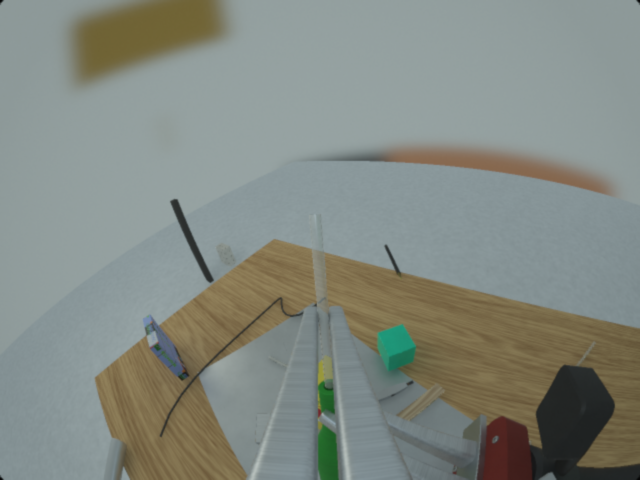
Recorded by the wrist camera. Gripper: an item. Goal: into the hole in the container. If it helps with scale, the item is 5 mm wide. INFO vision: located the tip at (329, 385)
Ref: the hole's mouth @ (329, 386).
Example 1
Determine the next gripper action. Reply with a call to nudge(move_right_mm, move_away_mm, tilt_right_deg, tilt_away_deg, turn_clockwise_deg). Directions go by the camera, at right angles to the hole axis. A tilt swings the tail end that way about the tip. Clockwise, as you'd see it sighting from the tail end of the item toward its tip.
nudge(0.1, 0.7, 0, 0, 0)
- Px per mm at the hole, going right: 1.8
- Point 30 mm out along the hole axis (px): (325, 342)
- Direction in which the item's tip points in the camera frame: [0.08, 0.98, 0.18]
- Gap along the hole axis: 1.3 mm
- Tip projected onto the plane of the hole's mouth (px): (329, 387)
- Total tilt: 0°
